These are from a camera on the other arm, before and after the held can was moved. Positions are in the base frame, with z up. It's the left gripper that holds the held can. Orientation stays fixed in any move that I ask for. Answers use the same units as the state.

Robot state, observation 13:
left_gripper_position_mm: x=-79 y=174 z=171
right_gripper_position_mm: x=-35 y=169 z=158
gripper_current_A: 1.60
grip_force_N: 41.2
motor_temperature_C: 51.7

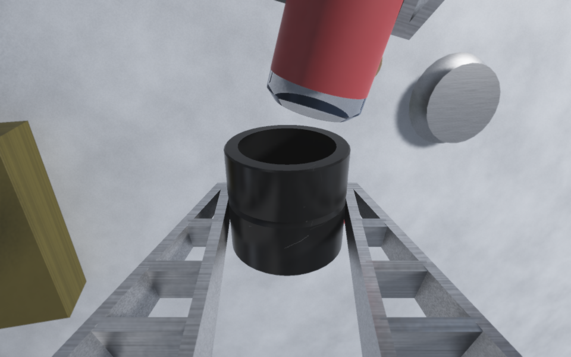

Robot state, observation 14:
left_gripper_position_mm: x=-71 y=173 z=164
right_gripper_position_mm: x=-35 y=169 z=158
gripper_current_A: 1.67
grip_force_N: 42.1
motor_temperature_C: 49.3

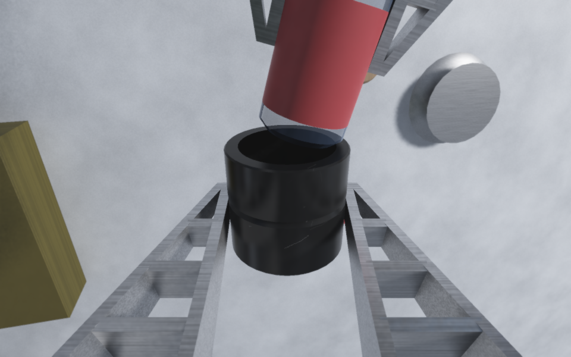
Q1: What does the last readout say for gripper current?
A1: 1.67 A
